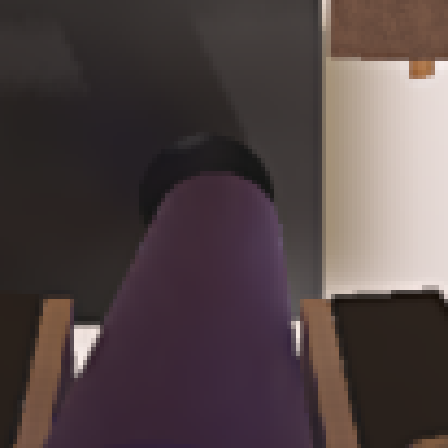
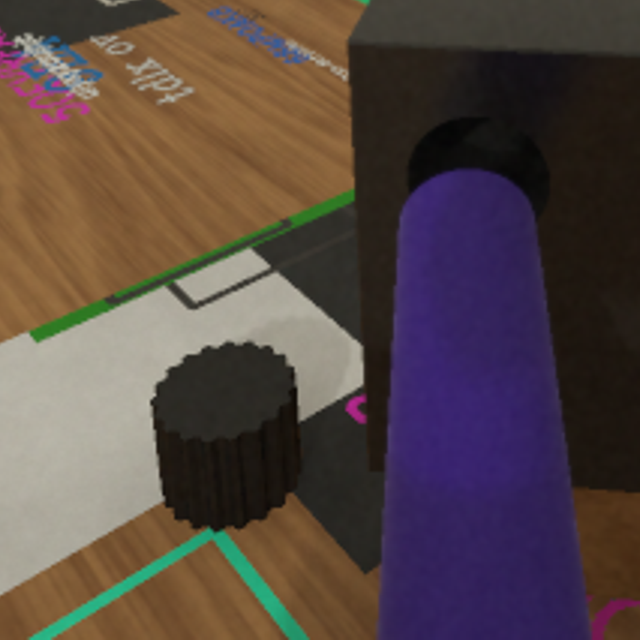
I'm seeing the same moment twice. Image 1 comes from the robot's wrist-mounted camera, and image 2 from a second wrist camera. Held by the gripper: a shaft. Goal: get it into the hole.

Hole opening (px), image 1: (206, 199)
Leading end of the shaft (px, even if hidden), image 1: (216, 230)
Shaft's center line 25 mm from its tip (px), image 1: (210, 271)
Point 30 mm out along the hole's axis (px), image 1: (238, 249)
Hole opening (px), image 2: (478, 181)
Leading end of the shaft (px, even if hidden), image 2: (466, 217)
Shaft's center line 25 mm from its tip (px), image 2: (473, 370)
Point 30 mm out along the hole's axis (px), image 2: (443, 334)
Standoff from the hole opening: 11 mm
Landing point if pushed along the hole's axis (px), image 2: (478, 168)
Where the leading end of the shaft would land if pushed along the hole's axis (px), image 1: (206, 212)
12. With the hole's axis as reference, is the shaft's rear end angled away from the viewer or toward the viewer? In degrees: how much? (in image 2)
0°
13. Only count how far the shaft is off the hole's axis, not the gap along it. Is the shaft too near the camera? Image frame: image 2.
Yes
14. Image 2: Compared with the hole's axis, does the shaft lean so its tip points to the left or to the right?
Left
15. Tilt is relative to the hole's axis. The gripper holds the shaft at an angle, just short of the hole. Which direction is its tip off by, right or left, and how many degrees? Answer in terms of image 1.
Right, 9 degrees
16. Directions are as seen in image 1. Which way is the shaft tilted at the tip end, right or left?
Right
